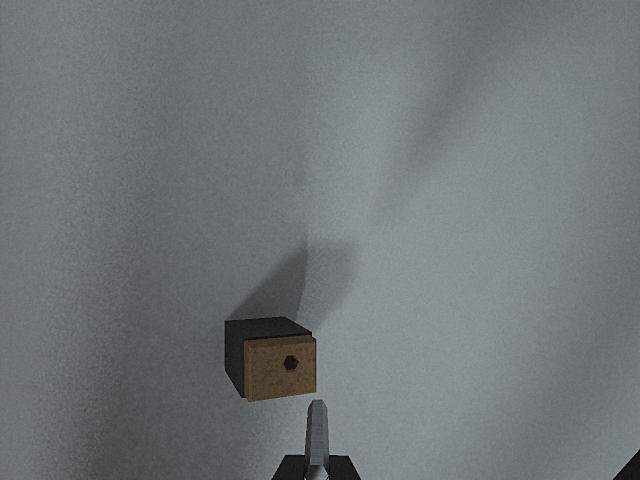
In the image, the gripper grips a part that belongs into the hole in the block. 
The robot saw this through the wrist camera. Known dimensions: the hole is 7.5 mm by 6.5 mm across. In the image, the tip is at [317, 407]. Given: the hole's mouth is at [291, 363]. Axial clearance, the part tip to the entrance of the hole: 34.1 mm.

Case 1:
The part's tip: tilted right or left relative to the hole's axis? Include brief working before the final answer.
Tip at [317, 407]
30 mm back along its center line: [317, 444]
If it were straight, that would be at [353, 442]
The difference has a component of 33.8 px left
At about 3.04 px/mm, that's 33.8 / 3.04 = 11.1 mm
Its back end leans asin(11.1 / 30) = 22° that way, so its tip points right
Final answer: right
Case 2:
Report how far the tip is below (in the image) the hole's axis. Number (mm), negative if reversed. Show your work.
Tip at [317, 407], hole at [291, 363]
Gap along the axis ≈ 34.1 mm
Pushed straight in, it lands at [289, 379]
Its miss has a component of 16.6 px down in the image
Scale that way ≈ 2.25 px/mm
Offset = 16.6 / 2.25 = 7.4 mm
Final answer: 7.4
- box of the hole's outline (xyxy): [284, 355, 299, 370]
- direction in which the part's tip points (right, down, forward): [0.00, 0.01, 1.00]
